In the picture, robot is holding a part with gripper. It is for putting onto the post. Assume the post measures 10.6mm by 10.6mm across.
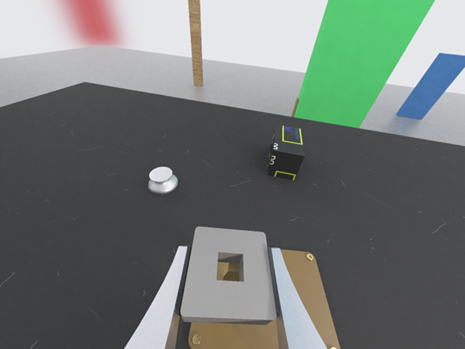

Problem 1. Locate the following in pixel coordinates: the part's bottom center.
(227, 275)
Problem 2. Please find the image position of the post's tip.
(235, 264)
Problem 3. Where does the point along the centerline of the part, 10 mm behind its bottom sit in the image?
(230, 267)
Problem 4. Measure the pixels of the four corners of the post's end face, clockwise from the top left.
(229, 257), (241, 258), (241, 272), (228, 271)
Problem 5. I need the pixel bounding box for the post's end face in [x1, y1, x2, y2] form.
[228, 257, 241, 272]
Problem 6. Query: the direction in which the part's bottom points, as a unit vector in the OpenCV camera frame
[-0.15, 0.73, 0.67]
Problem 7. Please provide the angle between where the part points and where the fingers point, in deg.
92°
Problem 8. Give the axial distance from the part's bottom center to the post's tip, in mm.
4 mm
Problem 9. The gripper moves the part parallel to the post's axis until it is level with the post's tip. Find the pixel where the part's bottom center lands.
(226, 278)
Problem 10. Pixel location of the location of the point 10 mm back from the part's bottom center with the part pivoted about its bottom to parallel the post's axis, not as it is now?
(228, 266)
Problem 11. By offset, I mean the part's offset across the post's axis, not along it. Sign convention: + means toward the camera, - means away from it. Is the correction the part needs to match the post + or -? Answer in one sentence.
The correction is -.
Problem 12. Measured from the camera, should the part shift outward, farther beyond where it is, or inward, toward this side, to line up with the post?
Outward
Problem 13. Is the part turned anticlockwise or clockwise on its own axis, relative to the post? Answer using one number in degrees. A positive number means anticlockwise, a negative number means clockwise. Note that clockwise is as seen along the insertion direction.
3
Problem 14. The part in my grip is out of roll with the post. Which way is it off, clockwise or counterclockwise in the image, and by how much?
Counterclockwise, by 3°.
